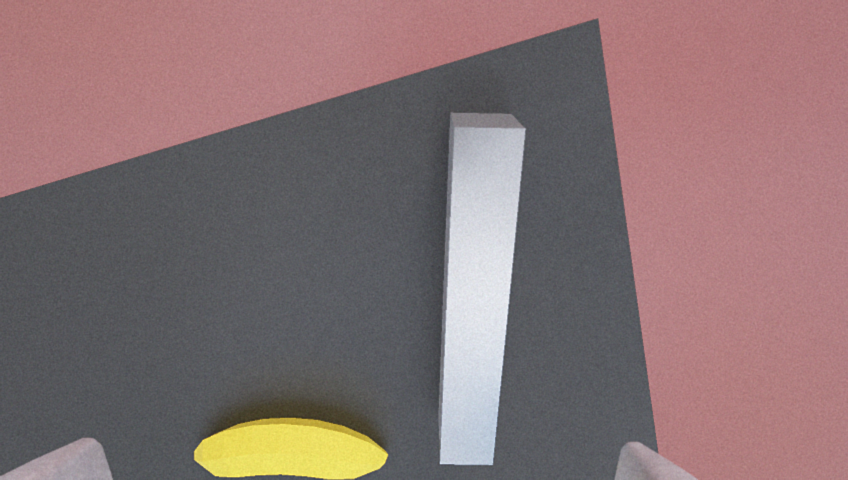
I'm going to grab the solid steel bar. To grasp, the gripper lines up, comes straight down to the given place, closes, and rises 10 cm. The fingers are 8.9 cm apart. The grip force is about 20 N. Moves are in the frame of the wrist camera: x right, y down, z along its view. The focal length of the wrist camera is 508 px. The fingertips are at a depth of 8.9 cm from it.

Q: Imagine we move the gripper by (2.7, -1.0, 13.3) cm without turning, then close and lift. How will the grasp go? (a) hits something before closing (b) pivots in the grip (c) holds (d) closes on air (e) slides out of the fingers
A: c
